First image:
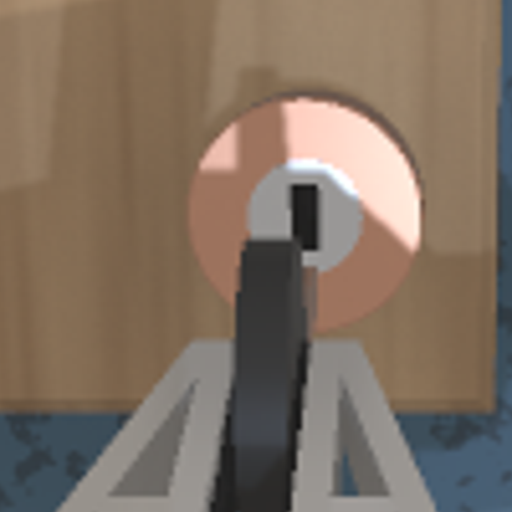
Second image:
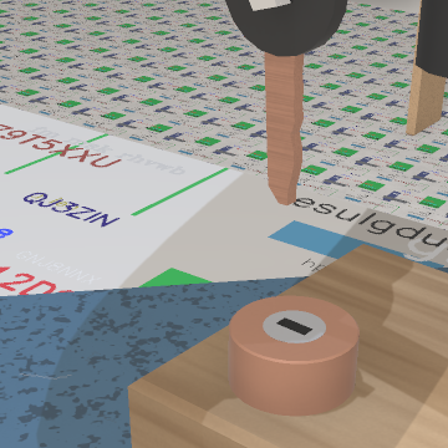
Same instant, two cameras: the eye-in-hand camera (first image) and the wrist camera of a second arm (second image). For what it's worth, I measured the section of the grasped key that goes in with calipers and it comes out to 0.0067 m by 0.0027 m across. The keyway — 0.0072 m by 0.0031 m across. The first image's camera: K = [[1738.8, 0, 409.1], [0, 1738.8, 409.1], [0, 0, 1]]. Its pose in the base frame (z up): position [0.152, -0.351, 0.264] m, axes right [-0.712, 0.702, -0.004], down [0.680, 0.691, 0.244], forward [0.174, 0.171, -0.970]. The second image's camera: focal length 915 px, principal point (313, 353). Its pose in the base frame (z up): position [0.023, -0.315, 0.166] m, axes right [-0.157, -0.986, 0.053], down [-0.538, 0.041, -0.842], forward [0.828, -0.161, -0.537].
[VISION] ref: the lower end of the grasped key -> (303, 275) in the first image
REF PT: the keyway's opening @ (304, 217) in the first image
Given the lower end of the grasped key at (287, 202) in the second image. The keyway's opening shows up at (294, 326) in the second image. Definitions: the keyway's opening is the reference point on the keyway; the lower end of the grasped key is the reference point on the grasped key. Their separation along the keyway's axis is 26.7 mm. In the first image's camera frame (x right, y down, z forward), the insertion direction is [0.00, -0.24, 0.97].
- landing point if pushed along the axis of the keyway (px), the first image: (318, 234)
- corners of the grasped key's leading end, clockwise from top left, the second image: (278, 203), (287, 199), (296, 201), (287, 205)
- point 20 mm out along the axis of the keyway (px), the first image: (292, 245)
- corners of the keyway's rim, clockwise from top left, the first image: (290, 185), (318, 185), (319, 249), (291, 249)
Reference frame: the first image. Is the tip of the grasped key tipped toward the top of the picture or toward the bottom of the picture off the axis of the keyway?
up
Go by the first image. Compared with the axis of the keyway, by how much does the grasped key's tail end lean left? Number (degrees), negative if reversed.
0
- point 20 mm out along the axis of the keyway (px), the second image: (298, 235)
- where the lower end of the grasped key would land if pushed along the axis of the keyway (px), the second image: (282, 326)
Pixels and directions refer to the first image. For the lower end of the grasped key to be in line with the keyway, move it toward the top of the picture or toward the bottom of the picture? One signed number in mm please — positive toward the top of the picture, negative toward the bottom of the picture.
1.9
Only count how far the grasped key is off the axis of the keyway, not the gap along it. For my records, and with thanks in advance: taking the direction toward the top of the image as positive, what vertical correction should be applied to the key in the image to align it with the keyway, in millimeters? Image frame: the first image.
+1.9 mm
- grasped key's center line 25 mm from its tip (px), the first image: (286, 346)
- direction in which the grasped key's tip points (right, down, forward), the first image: [0.00, -0.31, 0.95]
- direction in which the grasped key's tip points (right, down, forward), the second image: [0.00, 0.86, 0.51]
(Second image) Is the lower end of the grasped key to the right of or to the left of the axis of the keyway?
left
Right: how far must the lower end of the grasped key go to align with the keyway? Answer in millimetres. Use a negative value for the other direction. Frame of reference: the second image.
2.4
